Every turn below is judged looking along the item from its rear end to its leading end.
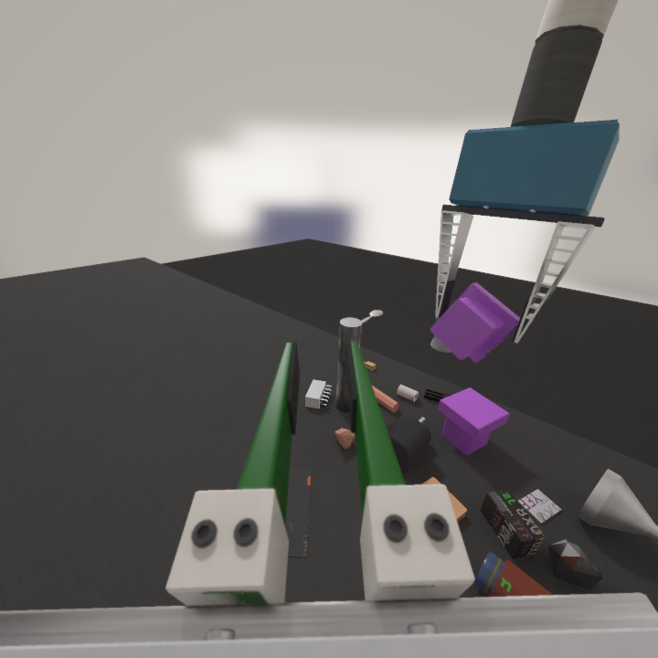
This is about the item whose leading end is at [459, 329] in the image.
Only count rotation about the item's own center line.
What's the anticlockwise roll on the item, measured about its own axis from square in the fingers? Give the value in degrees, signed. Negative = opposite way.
26
